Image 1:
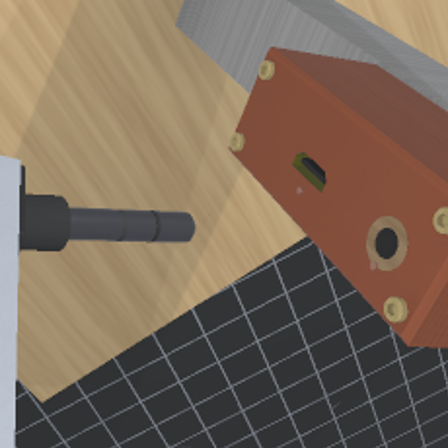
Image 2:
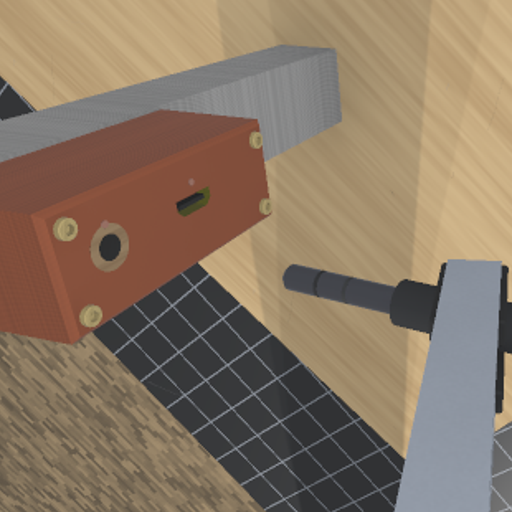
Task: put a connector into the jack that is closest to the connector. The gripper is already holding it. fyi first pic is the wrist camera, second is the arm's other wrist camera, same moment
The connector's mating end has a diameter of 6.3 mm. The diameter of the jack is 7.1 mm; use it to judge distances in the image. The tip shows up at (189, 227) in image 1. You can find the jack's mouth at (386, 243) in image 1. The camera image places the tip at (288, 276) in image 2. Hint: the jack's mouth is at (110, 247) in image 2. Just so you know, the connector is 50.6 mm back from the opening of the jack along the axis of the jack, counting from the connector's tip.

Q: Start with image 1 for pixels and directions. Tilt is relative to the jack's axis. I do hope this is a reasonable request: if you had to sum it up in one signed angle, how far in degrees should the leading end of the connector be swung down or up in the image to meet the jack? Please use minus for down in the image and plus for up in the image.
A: -3°
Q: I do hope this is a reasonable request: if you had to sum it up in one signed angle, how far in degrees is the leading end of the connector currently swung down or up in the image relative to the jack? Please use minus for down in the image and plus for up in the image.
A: +3°
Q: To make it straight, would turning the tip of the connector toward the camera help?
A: Yes
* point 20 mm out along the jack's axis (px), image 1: (312, 236)
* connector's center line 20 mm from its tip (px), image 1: (104, 224)
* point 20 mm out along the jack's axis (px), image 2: (178, 257)
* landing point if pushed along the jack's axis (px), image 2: (108, 248)
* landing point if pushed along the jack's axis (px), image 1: (388, 245)
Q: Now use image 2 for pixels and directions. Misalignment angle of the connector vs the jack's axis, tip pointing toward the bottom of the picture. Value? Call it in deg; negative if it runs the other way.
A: -4
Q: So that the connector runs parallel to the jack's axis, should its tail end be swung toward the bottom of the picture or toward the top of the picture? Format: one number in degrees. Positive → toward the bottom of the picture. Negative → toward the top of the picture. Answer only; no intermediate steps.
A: -4
